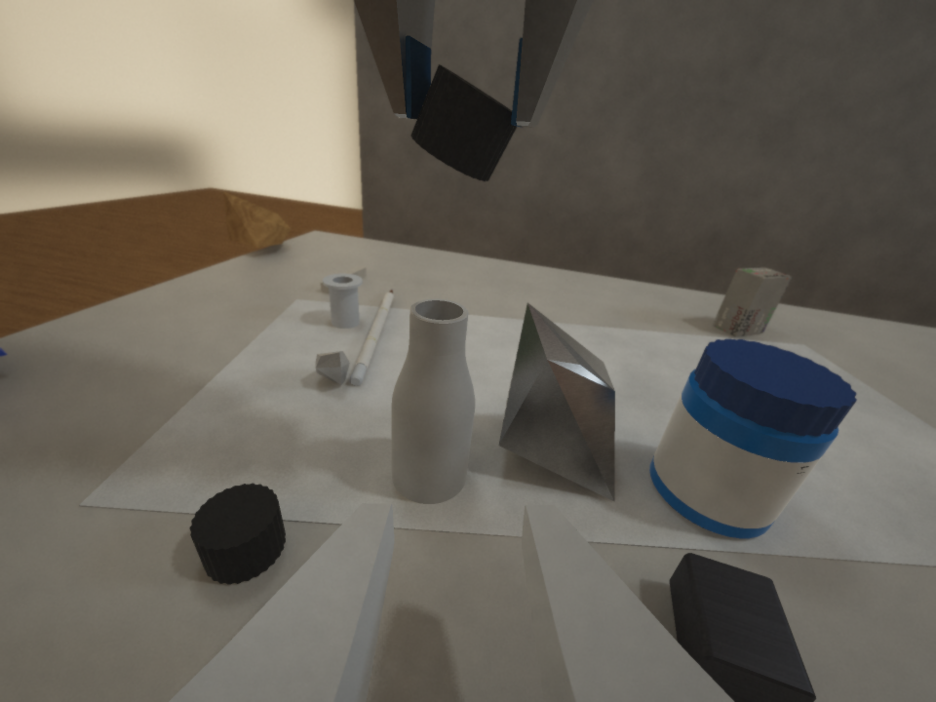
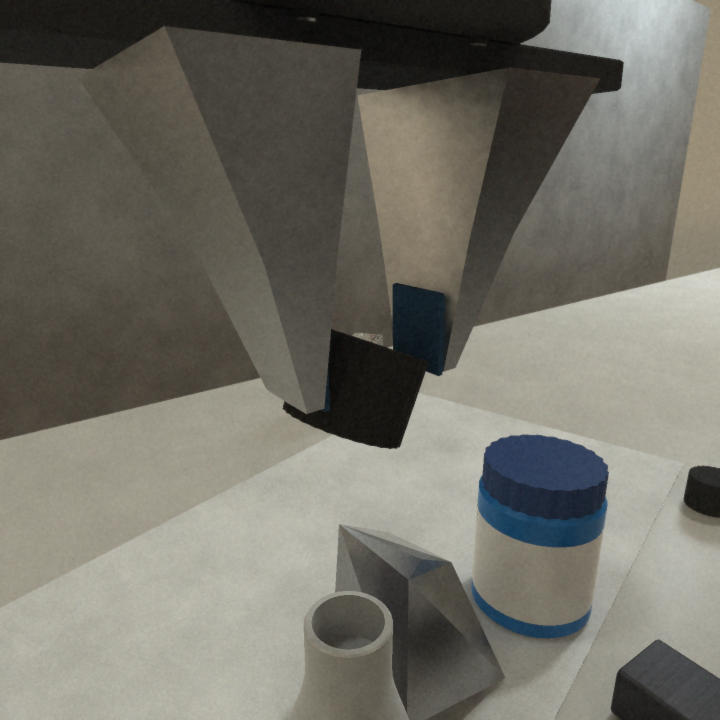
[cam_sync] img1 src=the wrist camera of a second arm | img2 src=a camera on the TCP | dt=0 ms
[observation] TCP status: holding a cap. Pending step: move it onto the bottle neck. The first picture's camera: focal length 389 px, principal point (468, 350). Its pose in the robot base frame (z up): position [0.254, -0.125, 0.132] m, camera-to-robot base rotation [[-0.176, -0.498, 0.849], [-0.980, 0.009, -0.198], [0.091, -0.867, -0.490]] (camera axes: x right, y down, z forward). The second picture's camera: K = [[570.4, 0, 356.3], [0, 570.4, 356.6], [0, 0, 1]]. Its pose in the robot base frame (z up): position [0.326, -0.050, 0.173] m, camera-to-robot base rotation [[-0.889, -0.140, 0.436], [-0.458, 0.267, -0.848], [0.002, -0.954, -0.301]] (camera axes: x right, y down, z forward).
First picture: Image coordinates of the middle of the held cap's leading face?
(451, 157)
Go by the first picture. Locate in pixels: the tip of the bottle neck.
(439, 309)
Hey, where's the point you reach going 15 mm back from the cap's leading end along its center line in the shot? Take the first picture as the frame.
(476, 103)
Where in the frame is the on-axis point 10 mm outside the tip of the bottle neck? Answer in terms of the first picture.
(441, 281)
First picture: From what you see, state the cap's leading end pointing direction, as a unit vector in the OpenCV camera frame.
[-0.47, 0.71, 0.52]
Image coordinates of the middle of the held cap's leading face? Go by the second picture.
(341, 425)
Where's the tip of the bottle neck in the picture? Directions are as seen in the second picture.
(348, 620)
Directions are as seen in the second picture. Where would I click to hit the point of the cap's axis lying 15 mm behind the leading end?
(365, 355)
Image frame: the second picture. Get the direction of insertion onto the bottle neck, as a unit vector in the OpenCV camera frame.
[0.00, 0.95, 0.30]
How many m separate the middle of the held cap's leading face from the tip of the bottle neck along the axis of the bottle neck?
0.047 m
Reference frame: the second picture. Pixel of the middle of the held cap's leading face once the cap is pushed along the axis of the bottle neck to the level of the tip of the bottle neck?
(342, 614)
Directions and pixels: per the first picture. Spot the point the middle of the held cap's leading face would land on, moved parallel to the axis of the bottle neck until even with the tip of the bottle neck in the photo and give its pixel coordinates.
(441, 307)
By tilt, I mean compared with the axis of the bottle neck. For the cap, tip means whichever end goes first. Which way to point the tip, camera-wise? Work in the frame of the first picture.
Toward the camera.
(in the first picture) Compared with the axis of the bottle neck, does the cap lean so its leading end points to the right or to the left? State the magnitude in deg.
left, 22.6 degrees
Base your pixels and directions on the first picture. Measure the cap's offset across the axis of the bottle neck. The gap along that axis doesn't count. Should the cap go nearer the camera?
Yes
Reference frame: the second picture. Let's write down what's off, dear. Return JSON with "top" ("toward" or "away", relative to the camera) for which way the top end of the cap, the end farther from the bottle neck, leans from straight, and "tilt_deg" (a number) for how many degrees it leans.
{"top": "away", "tilt_deg": 14.7}
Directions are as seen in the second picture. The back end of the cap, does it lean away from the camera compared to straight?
Yes
